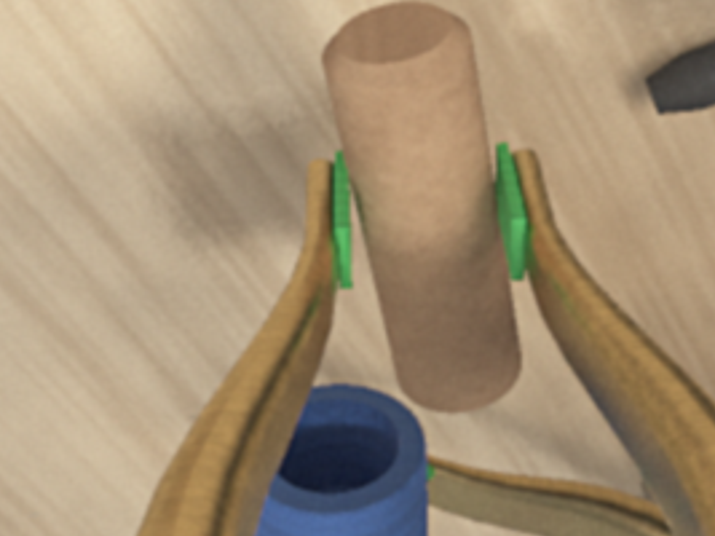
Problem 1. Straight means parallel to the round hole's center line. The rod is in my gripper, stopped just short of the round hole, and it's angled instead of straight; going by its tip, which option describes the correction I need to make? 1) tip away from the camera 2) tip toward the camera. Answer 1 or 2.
2
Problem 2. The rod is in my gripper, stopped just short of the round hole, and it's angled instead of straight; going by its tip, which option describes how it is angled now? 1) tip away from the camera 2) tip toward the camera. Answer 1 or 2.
1
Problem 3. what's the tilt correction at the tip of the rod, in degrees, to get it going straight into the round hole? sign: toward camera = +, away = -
+4°
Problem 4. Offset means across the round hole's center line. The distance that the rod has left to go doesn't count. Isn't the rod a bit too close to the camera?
No
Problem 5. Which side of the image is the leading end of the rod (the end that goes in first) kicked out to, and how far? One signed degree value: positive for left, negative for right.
-8°
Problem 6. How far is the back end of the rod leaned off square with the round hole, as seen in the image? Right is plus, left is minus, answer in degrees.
-8°
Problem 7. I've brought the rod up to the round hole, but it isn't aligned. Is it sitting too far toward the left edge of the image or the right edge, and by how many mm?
The right edge, 18.7 mm
